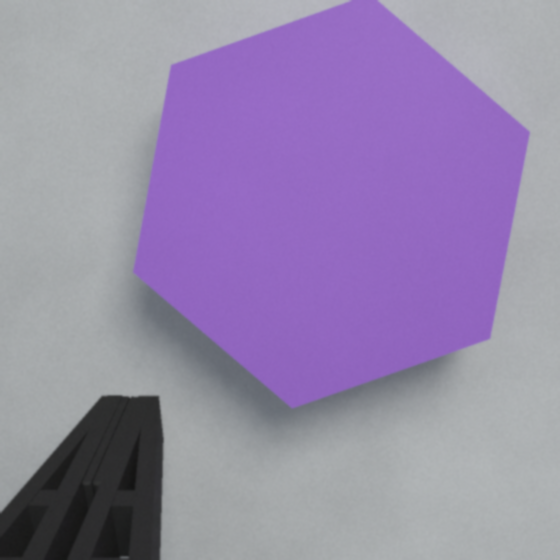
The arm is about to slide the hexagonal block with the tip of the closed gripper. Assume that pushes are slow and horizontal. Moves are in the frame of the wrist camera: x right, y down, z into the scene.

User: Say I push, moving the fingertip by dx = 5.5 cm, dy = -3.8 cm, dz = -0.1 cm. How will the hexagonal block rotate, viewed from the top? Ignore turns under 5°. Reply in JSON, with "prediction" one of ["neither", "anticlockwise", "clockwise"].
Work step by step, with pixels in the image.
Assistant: The push goes from (133, 417) to (389, 241).
In the image, it goes mostly right.
The center of mass is at (327, 206).
The push's line passes below the center of mass.
Pushing right, below the center of mass, turns it counterclockwise.
Answer: {"prediction": "anticlockwise"}
